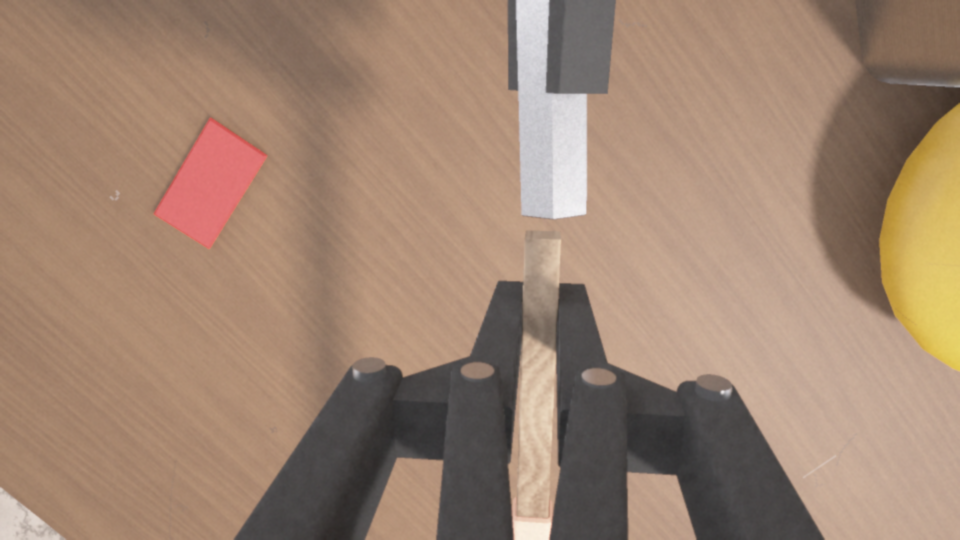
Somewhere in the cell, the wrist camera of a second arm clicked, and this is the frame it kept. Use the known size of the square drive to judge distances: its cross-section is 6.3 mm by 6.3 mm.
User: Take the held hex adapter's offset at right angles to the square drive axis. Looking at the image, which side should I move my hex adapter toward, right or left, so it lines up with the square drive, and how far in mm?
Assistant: Left, 2 mm
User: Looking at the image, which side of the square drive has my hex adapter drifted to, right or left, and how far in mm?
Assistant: Right, 2 mm
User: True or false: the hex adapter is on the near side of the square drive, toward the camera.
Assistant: False
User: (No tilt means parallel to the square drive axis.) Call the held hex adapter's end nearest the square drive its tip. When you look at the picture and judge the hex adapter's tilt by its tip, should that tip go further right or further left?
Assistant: The tip should go further left.
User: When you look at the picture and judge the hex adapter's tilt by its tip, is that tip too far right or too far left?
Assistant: The tip is too far right.
